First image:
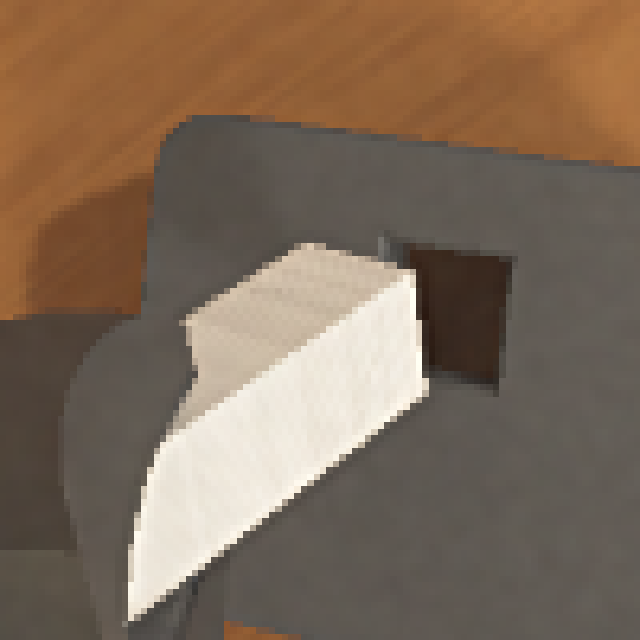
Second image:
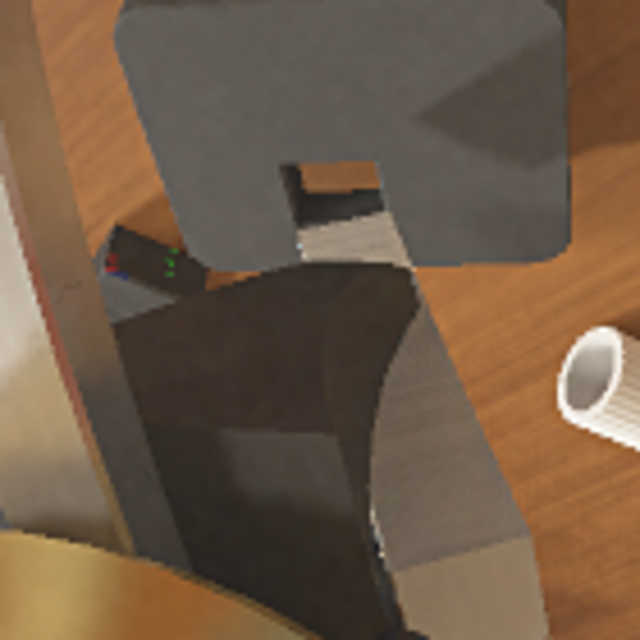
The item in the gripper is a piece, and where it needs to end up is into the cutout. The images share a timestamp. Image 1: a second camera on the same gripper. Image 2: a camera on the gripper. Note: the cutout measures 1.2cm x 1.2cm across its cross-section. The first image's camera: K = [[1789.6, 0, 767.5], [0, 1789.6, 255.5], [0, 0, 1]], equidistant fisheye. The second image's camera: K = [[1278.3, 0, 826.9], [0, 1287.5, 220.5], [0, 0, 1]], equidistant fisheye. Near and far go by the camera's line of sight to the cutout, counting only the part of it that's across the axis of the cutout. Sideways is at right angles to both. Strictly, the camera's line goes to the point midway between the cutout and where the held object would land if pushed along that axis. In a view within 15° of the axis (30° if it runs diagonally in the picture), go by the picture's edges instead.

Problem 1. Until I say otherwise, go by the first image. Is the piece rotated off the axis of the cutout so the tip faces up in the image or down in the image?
up
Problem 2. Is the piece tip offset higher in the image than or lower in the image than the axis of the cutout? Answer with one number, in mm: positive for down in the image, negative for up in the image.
-1.3
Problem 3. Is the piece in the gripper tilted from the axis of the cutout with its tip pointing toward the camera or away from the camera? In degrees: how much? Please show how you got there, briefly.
Tip at [365, 317]
20 mm back along its center line: [210, 425]
If it were straight, that would be at [270, 339]
The difference has a component of 93.6 px away from the camera
At about 11.41 px/mm, that's 93.6 / 11.41 = 8.2 mm
Its back end leans asin(8.2 / 20) = 24° that way, so its tip points toward the camera
So: toward, 24°
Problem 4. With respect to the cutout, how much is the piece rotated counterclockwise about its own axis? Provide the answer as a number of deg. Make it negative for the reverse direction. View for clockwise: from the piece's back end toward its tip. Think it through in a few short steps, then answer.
Across its tip, its midline runs from [358, 256] to [372, 376]
Matched to the cutout, that would run from [358, 256] to [372, 376]
So it's rolled about 0°
So: 0
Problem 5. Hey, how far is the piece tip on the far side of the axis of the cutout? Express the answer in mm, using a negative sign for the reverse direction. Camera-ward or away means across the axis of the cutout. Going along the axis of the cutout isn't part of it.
2.7
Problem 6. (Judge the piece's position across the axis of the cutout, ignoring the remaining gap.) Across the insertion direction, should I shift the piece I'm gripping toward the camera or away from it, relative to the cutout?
I should shift it toward the camera.
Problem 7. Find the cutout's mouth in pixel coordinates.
[438, 314]
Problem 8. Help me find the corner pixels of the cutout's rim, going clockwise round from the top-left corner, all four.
[384, 241], [507, 259], [492, 389], [370, 369]
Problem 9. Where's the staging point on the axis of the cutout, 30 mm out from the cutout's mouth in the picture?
[310, 347]
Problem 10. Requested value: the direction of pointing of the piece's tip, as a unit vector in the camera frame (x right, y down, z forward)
[0.46, -0.40, 0.79]
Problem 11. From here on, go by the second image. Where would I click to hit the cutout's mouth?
[336, 197]
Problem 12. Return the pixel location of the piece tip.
[351, 263]
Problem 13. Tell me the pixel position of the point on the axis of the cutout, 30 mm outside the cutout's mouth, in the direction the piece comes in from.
[314, 394]
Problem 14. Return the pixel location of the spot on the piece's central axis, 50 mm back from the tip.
[432, 498]
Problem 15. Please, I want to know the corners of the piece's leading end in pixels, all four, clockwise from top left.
[297, 231], [389, 211], [403, 294], [315, 315]
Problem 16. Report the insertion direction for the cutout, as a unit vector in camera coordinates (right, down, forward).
[-0.15, -0.77, 0.62]
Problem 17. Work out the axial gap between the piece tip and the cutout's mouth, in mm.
10.8 mm
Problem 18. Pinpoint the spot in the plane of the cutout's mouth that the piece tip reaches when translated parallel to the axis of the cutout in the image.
[358, 197]
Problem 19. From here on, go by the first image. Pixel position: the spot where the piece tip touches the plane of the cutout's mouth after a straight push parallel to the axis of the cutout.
[407, 307]
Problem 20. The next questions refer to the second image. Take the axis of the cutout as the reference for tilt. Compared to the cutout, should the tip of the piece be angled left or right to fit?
Right.
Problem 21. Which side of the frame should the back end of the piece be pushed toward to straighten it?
Left
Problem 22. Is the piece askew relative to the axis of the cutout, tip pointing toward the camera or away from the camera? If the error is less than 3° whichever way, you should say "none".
away
